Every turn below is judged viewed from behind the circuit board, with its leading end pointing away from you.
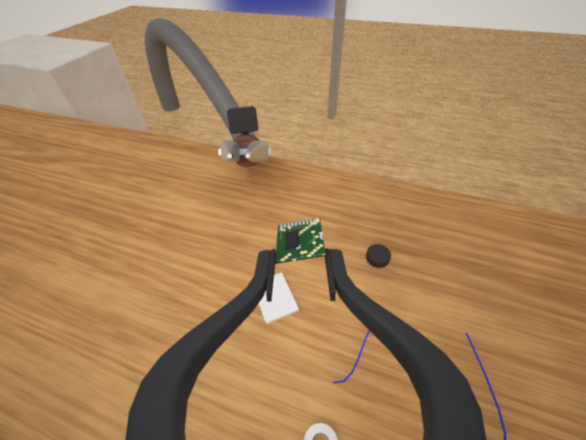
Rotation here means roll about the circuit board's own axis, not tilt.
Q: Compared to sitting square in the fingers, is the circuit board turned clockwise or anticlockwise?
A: anticlockwise
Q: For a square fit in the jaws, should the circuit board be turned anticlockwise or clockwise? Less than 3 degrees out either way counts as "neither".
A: clockwise
